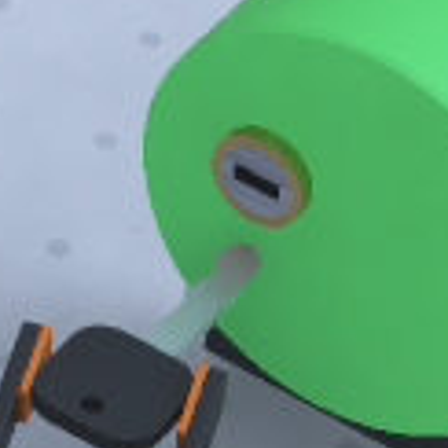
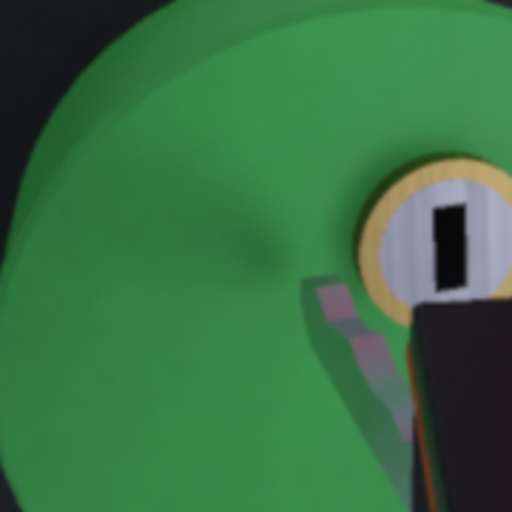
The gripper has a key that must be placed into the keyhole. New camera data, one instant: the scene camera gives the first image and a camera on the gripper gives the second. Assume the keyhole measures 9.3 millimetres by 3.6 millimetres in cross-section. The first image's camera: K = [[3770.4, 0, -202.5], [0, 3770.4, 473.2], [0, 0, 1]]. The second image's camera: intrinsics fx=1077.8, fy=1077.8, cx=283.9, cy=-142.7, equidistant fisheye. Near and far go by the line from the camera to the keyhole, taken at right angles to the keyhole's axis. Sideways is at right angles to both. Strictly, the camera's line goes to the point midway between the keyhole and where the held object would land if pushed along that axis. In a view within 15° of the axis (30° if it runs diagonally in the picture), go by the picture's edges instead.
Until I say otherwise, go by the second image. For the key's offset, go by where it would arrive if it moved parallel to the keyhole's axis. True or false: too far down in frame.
True
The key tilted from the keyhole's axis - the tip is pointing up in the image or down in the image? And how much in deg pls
2.3° up
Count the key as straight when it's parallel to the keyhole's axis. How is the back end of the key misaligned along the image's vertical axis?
Tilted down
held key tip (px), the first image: (248, 251)
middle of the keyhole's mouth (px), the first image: (256, 181)
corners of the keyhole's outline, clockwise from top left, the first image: (234, 162), (280, 185), (278, 201), (232, 177)
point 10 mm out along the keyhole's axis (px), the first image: (224, 212)
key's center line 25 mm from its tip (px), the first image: (174, 327)
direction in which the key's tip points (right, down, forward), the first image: [0.58, -0.55, 0.60]
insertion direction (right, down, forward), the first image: [0.61, -0.57, 0.54]
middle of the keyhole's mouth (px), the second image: (450, 248)
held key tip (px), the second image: (314, 289)
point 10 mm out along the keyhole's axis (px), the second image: (484, 283)
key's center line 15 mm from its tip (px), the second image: (360, 360)
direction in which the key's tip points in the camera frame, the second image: [-0.23, -0.03, 0.97]
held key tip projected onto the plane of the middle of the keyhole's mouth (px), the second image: (310, 281)
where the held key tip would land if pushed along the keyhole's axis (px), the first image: (254, 245)
